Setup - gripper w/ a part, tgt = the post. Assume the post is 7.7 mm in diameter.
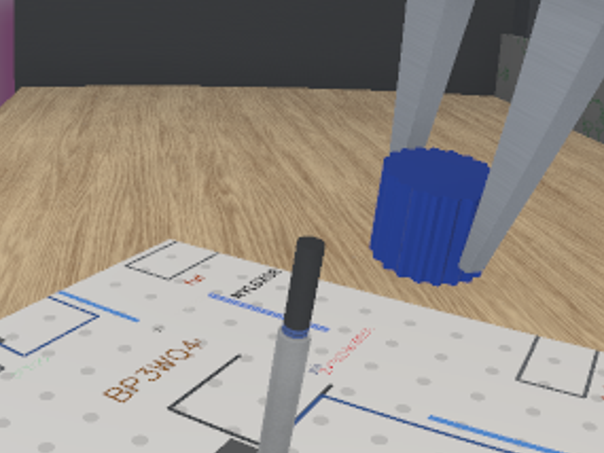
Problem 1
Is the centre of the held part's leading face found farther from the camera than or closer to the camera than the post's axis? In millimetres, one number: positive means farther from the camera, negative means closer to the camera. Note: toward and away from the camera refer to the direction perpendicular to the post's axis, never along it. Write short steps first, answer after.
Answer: Leading end at [427, 253], post at [311, 242]
Gap along the axis ≈ 10.8 mm
Pushed straight on, it lands at [417, 290]
Its miss has a component of 23.6 px closer to the camera
Scale that way ≈ 1.87 px/mm
Offset = 23.6 / 1.87 = 12.6 mm
Final answer: -12.6
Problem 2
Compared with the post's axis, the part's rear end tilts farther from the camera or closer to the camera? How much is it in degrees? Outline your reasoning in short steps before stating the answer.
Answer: If it were straight, the part would be seen about 64° from end-on
It's seen about 61° from end-on
Its rear end leans 64 - 61 = 3° closer to the camera, so its leading end points farther from the camera
Final answer: 3° closer
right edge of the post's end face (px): [325, 246]
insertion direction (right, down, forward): [-0.17, 0.88, 0.44]
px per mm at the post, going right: 3.8
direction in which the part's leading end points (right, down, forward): [-0.12, 0.87, 0.48]
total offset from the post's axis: 31.9 mm
